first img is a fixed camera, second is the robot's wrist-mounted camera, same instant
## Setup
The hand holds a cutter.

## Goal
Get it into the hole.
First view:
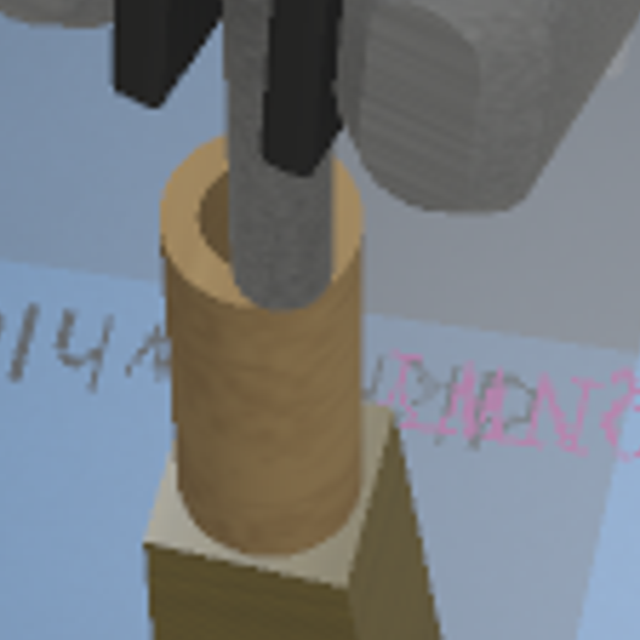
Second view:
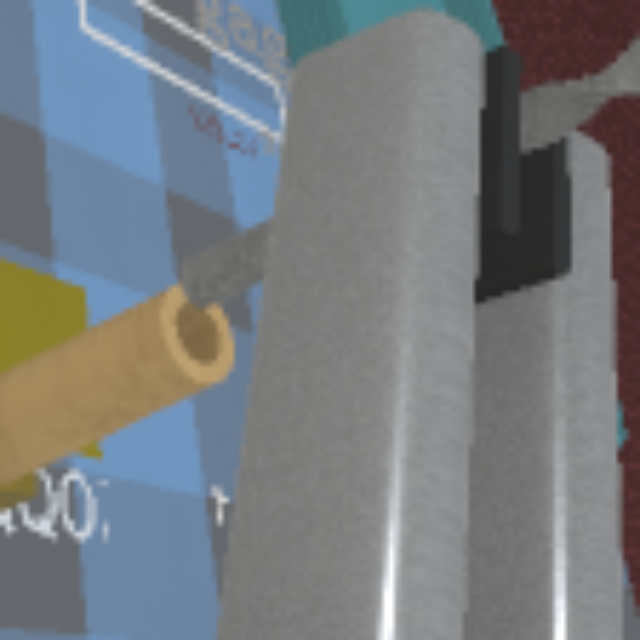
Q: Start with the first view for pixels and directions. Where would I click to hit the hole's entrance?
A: [261, 217]
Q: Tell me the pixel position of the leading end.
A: [282, 271]
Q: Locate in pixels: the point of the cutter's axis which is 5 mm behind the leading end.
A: [281, 210]
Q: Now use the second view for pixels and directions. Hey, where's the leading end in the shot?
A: [193, 285]
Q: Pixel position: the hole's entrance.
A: [198, 332]
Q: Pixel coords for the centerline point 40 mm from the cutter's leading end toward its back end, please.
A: [611, 81]
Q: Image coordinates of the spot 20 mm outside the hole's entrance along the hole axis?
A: [393, 236]
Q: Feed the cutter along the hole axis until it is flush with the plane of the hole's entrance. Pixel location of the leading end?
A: [179, 292]
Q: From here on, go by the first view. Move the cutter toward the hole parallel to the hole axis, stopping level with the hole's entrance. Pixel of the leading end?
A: [282, 289]
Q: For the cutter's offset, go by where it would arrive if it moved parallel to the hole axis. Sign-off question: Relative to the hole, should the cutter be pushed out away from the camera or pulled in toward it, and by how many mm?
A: Out away from the camera, 3 mm
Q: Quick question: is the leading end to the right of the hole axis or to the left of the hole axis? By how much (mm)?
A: Right, 1 mm
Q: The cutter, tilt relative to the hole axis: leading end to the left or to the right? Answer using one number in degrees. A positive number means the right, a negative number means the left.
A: -0.3
